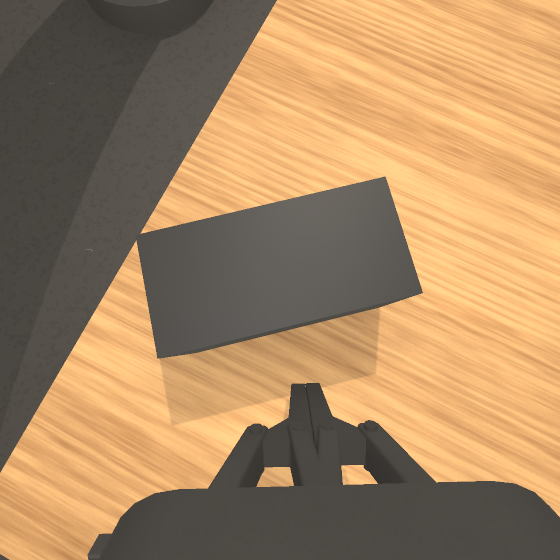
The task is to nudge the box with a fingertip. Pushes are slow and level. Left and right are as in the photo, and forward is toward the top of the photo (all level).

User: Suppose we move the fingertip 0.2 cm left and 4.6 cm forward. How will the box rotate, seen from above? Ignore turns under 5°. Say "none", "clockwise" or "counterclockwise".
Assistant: counterclockwise

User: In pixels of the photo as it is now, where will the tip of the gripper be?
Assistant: (300, 293)

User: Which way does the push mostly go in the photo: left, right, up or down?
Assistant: up

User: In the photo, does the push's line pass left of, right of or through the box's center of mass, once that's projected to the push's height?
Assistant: Right of it
